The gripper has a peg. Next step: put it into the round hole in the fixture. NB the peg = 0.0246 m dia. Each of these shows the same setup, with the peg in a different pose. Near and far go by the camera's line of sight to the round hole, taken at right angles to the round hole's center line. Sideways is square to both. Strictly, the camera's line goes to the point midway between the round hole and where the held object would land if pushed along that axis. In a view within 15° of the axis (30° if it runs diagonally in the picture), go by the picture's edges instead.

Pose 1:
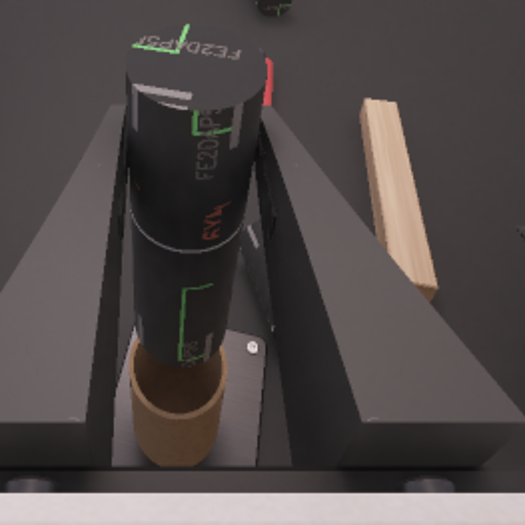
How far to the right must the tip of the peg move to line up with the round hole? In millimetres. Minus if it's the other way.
0
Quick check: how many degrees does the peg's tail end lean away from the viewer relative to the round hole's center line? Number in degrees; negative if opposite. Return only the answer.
1
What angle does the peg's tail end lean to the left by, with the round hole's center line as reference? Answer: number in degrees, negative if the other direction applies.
-1
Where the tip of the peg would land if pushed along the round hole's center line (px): [179, 355]

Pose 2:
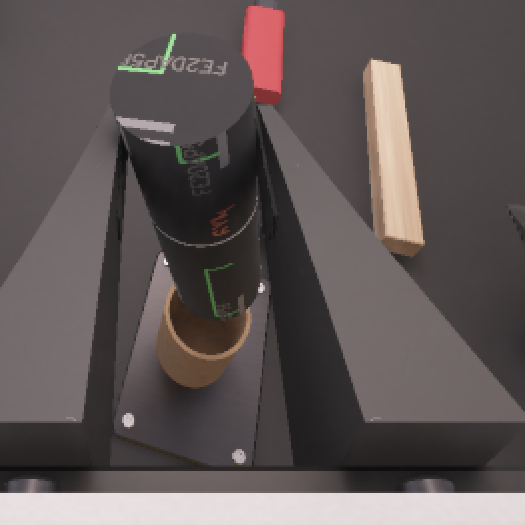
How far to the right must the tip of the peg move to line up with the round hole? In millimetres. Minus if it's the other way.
2
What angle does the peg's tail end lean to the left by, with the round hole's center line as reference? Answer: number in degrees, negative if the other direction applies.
12
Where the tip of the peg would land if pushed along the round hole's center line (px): [201, 311]

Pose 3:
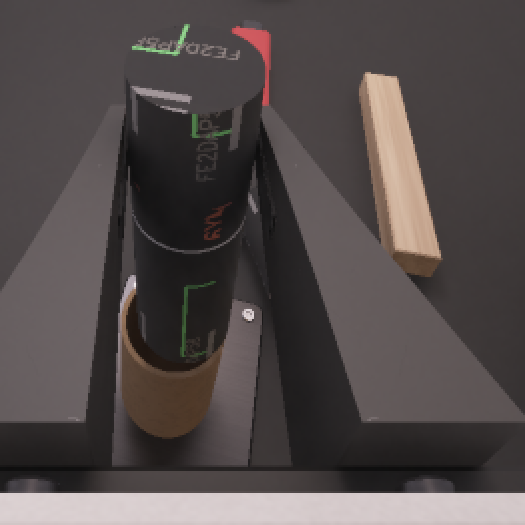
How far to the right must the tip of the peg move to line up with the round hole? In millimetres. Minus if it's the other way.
-2
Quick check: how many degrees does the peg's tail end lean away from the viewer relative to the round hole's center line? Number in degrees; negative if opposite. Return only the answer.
0
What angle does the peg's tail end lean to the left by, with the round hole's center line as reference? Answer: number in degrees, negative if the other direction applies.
2
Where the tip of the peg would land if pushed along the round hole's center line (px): [182, 316]

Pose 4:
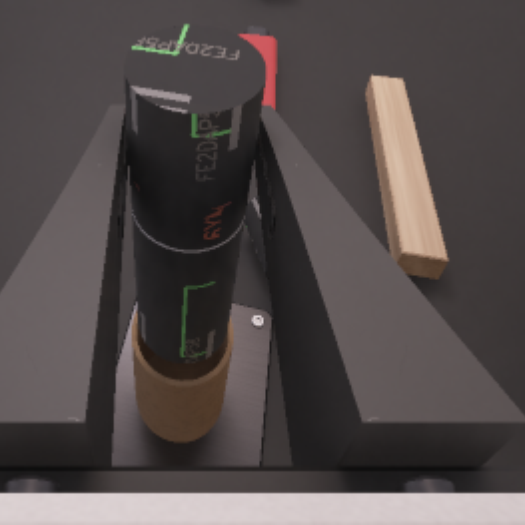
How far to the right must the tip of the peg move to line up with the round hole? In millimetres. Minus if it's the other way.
0
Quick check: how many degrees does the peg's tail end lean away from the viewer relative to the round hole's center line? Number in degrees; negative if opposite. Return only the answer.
0
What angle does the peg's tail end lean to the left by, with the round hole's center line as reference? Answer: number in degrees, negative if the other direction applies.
0
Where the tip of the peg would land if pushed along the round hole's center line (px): [182, 330]

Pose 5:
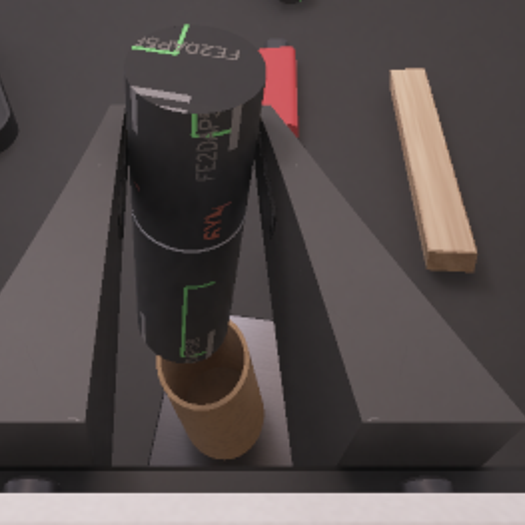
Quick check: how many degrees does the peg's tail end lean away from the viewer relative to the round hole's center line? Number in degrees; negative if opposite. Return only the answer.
-5
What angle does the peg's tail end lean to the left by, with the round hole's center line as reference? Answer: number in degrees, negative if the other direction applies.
-12
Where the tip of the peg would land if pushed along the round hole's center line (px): [202, 364]
